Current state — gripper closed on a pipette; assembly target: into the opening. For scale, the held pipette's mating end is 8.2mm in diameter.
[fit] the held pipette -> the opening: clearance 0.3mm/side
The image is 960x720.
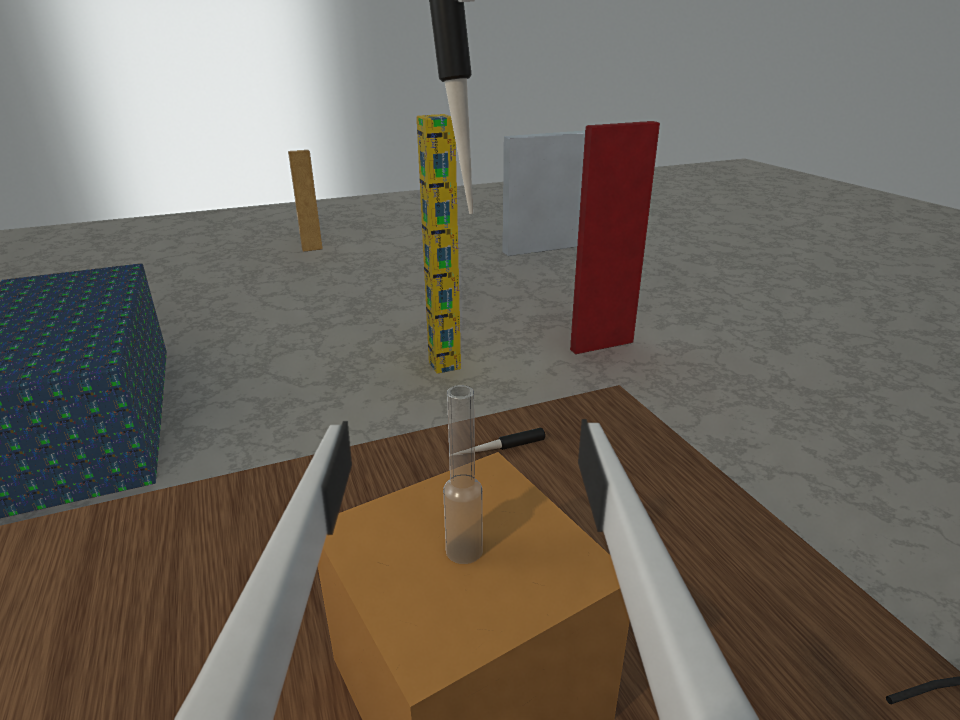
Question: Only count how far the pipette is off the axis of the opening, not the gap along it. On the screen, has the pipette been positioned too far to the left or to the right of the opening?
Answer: It has been positioned too far to the right.

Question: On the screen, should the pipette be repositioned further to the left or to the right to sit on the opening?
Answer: It should be repositioned further to the left.

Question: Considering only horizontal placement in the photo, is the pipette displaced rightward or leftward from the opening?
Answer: It's displaced rightward.

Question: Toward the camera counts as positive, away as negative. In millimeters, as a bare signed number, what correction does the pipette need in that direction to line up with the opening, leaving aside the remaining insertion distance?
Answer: 8

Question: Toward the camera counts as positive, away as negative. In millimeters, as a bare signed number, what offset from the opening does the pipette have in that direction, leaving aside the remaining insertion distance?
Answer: -8

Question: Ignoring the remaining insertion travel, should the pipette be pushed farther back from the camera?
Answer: No.

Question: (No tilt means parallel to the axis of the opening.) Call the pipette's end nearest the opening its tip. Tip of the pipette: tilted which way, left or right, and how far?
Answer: 6.0° to the right

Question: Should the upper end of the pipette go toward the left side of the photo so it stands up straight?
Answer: No

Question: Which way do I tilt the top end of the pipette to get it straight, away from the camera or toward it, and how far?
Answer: Toward the camera, 7.9 degrees

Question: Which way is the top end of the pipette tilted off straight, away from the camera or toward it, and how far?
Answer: Away from the camera, 7.9 degrees

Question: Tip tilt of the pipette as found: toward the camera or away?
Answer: As found, the tip is tilted 7.9° toward the camera.
